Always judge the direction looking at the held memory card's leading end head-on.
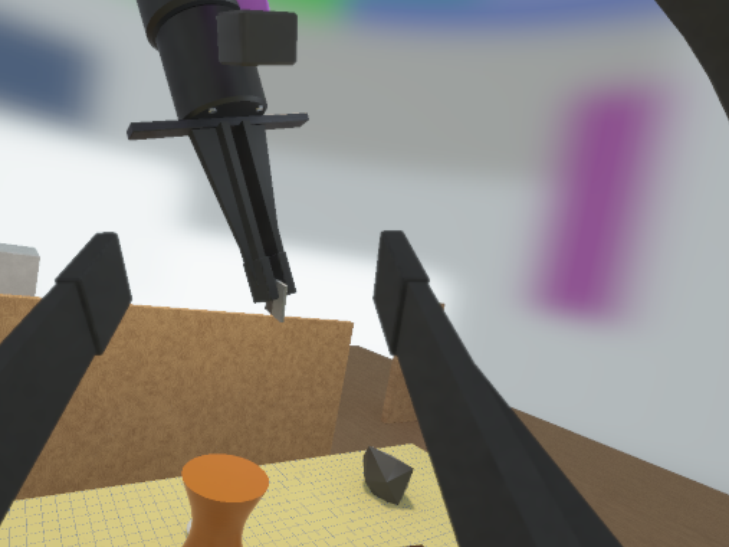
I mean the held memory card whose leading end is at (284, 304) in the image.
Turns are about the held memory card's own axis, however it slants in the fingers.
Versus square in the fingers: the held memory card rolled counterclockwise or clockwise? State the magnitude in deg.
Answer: Clockwise, 14 degrees
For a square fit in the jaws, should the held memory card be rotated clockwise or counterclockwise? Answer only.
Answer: Counterclockwise
